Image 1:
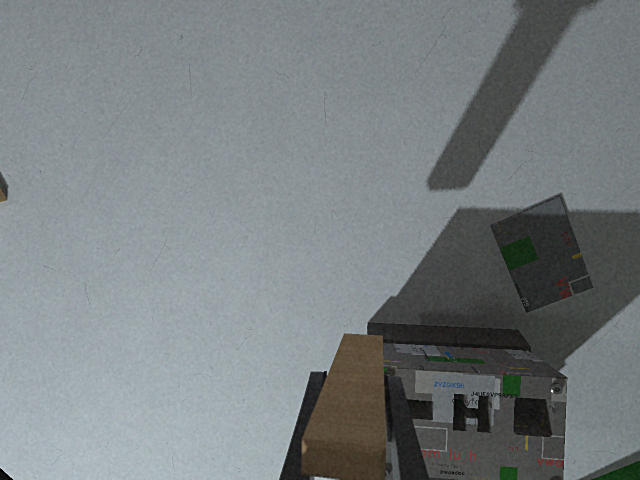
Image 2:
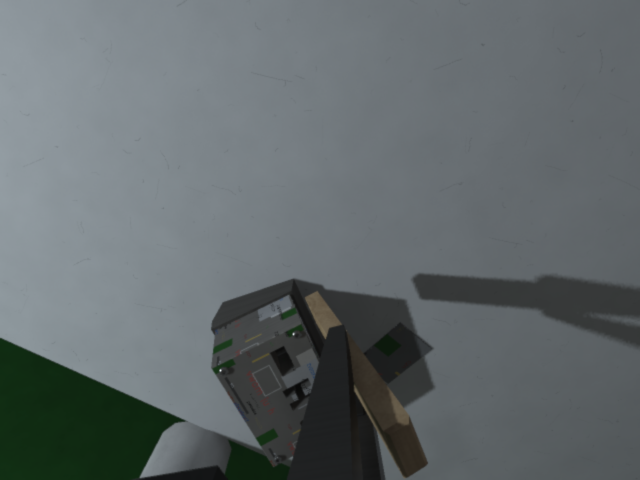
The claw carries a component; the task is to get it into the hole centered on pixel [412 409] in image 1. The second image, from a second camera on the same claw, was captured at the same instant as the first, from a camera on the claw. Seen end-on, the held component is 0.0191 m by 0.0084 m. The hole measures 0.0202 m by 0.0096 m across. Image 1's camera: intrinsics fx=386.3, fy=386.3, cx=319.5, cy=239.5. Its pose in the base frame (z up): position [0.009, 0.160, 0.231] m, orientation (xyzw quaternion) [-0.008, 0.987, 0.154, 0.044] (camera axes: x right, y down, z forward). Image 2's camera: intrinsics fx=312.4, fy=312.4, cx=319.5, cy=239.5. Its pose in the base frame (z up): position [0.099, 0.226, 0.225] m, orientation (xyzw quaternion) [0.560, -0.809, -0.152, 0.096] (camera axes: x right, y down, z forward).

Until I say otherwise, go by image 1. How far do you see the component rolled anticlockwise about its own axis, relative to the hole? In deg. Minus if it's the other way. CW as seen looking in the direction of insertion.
0
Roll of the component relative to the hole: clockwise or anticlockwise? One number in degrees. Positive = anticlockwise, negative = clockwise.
0
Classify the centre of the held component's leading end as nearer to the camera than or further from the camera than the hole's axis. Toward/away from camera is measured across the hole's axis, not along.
Nearer
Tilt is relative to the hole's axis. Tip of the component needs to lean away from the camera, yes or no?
No
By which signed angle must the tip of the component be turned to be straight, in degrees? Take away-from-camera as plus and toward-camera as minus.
-2°
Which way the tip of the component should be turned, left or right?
It should be turned to the left.
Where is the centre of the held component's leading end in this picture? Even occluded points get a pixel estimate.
[363, 342]
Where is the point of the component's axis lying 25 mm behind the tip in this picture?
[360, 356]
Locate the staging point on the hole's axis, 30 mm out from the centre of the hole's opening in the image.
[423, 441]
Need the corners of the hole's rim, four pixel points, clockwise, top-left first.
[392, 398], [433, 401], [432, 420], [392, 417]
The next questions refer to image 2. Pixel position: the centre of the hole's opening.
[283, 361]
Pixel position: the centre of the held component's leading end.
[316, 306]
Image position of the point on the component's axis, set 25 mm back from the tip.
[327, 324]
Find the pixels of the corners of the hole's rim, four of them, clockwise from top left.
[269, 352], [283, 345], [296, 369], [282, 376]
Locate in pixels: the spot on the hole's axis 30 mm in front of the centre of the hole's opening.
[291, 395]
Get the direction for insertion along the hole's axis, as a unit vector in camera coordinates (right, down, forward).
[-0.26, -0.24, 0.94]
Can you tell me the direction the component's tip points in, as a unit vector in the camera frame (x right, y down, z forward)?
[-0.25, -0.17, 0.95]
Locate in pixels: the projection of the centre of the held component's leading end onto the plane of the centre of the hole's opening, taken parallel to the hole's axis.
[315, 305]
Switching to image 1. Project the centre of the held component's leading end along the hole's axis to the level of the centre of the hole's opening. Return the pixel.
[362, 341]
